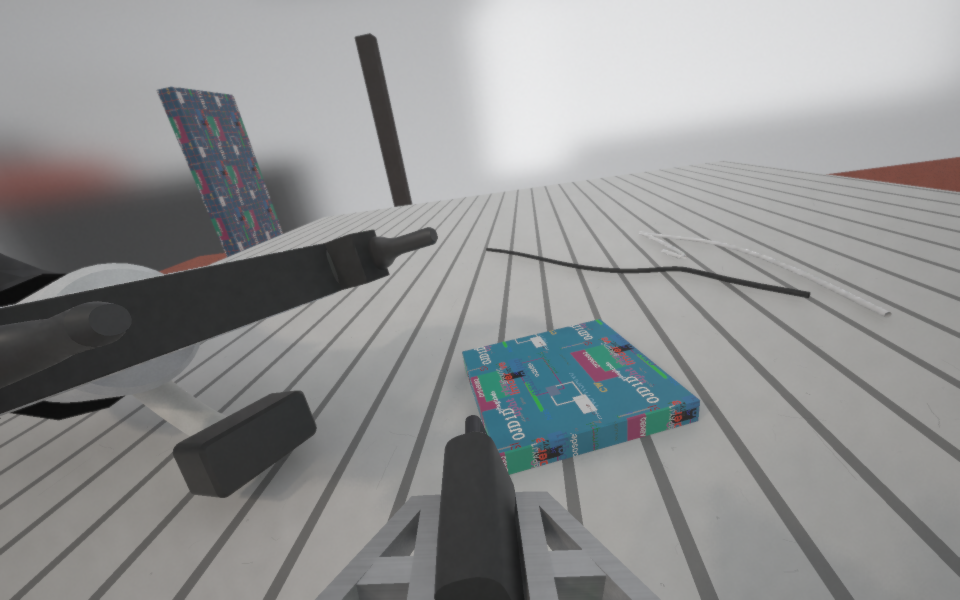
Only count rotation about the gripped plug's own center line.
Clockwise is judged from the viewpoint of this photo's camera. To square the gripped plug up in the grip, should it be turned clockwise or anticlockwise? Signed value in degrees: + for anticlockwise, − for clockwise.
-19
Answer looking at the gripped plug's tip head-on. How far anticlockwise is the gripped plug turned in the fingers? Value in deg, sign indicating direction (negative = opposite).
-19
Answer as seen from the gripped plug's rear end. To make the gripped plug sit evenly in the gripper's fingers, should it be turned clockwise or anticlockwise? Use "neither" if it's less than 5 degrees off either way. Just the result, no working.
Clockwise
